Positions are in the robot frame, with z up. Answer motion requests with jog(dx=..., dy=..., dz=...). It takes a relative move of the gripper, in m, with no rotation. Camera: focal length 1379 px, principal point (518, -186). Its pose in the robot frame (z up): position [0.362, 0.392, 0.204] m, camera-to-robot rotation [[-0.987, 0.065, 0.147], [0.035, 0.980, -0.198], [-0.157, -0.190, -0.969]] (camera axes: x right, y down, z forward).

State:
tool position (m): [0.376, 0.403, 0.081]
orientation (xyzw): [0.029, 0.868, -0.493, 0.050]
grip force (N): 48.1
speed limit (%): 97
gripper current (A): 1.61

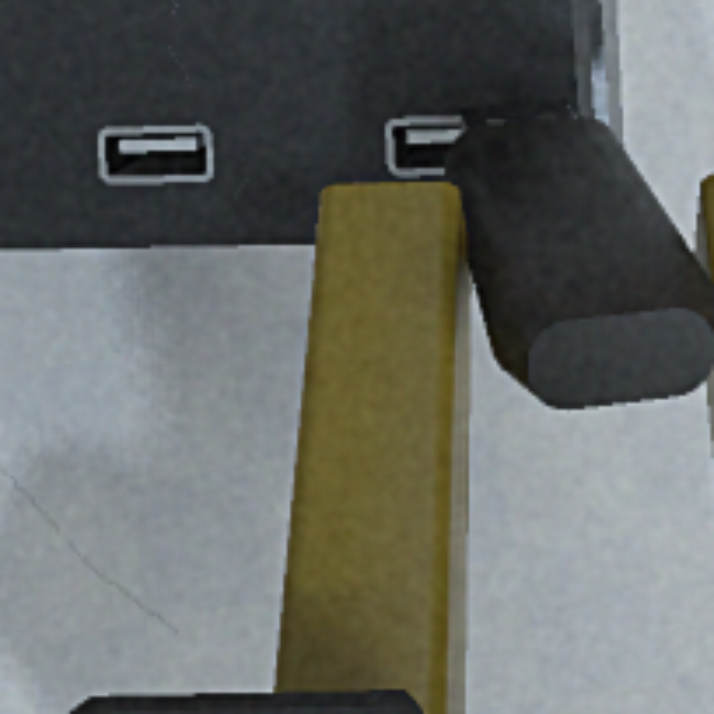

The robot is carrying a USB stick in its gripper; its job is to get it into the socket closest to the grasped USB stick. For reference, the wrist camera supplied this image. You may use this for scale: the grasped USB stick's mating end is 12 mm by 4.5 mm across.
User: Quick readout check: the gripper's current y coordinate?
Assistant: 0.403
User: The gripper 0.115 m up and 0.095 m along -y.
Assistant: jog(dx=0.000, dy=-0.095, dz=0.115)
